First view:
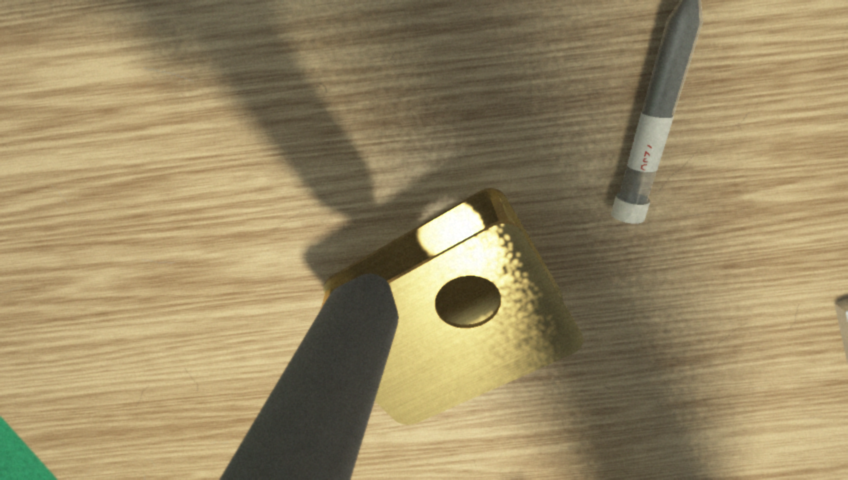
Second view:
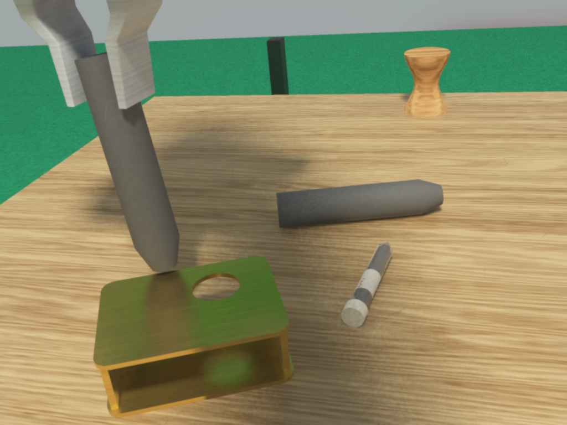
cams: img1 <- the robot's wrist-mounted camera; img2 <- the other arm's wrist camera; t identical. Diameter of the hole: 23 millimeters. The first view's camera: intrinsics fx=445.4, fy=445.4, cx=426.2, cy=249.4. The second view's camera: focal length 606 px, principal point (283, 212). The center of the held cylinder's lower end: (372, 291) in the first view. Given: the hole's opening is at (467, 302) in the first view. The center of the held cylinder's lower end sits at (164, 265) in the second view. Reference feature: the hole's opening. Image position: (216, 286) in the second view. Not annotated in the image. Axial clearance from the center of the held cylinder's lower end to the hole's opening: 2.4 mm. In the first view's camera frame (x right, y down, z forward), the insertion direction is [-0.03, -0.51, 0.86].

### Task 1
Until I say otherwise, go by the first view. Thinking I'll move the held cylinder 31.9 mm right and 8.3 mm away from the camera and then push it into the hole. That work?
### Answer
No. Swing the held cylinder's rear end 9 deg right and 4 deg away from the camera, pivoting on its tip. Then make that move, and guide it straight in.
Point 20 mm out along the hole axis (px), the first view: (475, 343)
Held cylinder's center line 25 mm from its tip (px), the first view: (351, 338)
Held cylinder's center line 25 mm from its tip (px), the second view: (150, 220)
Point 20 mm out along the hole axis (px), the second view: (210, 250)
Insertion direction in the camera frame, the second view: [0.09, 0.89, 0.46]
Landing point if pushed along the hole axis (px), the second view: (165, 269)
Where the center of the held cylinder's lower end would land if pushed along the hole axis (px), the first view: (372, 286)
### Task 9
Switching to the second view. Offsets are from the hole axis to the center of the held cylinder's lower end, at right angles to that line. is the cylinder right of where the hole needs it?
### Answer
no
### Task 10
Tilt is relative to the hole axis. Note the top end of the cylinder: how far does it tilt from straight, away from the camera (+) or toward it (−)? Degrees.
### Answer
8°
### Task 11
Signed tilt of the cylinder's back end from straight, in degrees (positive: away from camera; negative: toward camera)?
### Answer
+8°
